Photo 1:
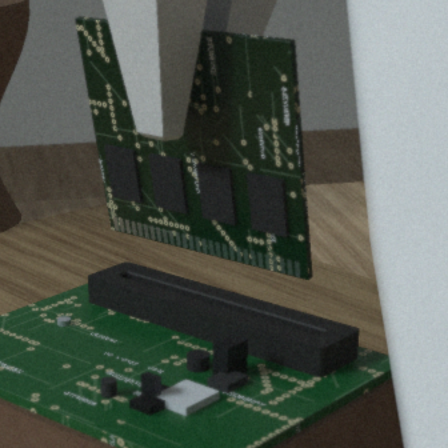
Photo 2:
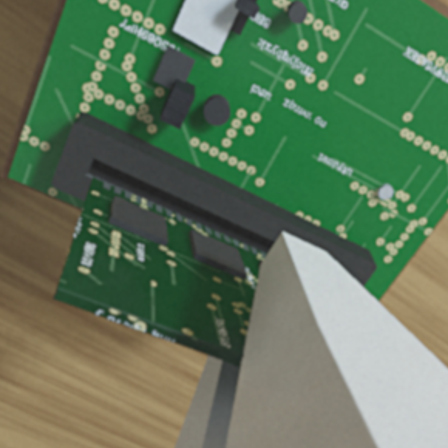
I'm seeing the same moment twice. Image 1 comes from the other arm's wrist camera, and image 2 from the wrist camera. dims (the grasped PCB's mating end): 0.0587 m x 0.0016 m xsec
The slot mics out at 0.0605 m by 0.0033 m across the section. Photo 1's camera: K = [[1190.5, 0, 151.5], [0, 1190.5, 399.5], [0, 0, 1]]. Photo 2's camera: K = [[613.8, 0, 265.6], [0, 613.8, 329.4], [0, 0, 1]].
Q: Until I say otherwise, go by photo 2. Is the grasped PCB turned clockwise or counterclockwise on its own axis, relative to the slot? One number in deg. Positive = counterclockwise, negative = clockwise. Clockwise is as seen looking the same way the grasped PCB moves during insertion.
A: 0
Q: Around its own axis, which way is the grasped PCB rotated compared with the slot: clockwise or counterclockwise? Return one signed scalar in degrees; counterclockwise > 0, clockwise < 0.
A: 0
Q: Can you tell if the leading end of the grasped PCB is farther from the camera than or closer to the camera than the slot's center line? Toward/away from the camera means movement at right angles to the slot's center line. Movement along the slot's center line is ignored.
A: closer
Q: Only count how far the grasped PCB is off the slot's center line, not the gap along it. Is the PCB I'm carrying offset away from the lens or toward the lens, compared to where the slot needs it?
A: It's offset toward the lens.
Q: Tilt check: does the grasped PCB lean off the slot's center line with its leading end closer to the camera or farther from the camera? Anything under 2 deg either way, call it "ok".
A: farther
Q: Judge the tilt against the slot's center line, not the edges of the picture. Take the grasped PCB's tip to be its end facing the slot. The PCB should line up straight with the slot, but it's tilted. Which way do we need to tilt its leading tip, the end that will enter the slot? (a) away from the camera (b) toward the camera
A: b
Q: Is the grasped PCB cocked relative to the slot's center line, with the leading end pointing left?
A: yes
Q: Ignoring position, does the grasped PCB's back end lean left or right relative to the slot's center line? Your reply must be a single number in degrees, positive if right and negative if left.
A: 6
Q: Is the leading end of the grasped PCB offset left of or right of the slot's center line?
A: right
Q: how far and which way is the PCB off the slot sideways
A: 1.9 mm right
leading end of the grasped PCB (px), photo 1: x=205, y=252
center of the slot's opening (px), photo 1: x=215, y=300
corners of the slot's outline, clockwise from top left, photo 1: x=118, y=275, x=127, y=271, x=325, y=329, x=316, y=334
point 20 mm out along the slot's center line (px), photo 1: x=216, y=219
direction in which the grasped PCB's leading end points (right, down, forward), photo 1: [0.14, 0.83, 0.54]
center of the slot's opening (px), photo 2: x=225, y=228
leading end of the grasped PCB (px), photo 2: x=235, y=244
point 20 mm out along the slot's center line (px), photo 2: x=228, y=276
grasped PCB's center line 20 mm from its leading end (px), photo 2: x=251, y=282
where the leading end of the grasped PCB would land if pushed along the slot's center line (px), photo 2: x=233, y=215
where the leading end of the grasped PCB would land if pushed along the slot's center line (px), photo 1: x=205, y=304
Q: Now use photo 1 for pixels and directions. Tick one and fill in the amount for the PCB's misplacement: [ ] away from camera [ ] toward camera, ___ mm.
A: Toward camera, 2.5 mm
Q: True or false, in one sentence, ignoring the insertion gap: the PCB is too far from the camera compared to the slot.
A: False, it is not too far from the camera.
